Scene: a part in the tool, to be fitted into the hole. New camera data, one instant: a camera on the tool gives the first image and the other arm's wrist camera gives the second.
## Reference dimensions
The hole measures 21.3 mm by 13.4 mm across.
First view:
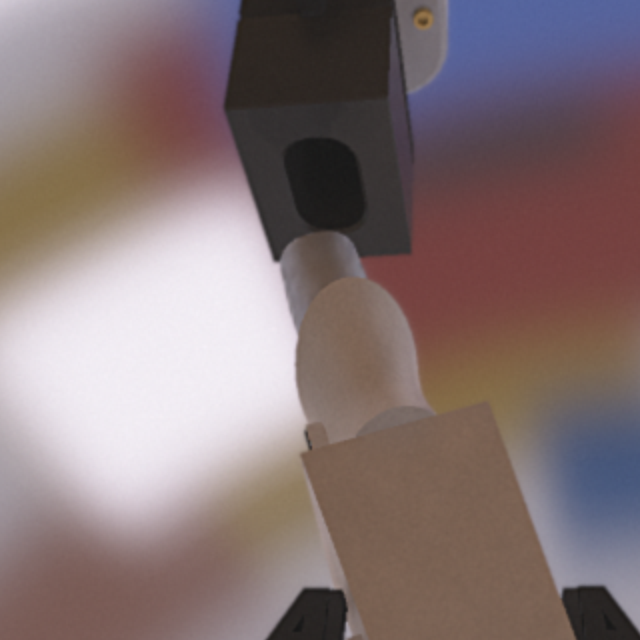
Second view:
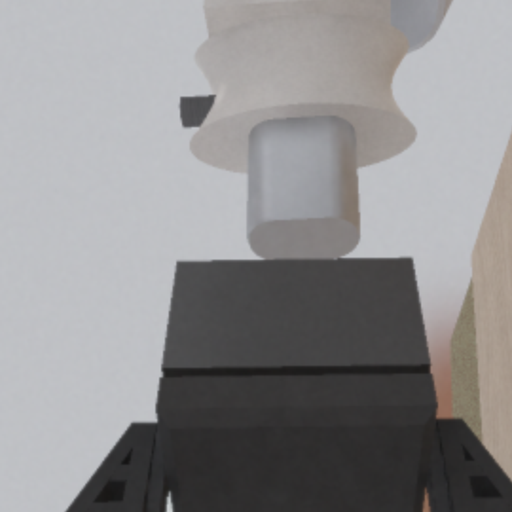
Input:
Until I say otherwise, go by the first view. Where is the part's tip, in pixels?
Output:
[320, 278]

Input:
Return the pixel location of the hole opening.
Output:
[325, 188]

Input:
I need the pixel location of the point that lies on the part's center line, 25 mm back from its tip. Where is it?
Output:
[360, 385]

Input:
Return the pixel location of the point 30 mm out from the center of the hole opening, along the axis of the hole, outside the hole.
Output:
[315, 311]

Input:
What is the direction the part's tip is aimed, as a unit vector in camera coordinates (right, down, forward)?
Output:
[-0.31, -0.82, 0.48]

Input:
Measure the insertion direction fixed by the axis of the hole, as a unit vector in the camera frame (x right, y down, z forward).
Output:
[0.00, -0.88, 0.48]

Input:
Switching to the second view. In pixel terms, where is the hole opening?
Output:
[295, 328]

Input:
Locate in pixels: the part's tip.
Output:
[303, 240]

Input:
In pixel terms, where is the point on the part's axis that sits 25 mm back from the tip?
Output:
[302, 137]

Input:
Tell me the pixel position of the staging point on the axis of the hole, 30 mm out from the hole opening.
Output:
[293, 226]

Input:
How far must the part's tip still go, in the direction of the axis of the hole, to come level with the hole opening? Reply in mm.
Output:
24.1 mm

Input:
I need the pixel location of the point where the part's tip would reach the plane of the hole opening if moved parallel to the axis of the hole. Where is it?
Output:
[305, 324]

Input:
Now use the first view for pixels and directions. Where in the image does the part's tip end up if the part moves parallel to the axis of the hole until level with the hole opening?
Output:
[328, 180]

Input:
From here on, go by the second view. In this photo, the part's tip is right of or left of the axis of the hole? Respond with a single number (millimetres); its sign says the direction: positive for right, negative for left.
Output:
1.8

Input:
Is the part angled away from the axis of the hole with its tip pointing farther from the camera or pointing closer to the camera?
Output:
Farther

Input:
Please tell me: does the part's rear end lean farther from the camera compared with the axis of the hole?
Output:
No

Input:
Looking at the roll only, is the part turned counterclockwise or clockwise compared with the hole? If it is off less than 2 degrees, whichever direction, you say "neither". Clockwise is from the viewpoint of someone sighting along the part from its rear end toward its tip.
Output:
Clockwise

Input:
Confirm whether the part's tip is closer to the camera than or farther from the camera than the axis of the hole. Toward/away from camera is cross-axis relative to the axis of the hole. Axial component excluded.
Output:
Closer

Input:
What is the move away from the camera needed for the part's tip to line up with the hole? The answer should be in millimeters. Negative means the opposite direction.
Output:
0.8

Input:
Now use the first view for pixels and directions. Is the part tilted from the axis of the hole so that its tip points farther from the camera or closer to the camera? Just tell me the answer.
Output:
Farther

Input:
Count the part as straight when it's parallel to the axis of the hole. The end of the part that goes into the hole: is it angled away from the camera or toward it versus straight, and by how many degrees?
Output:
Away from the camera, 5°
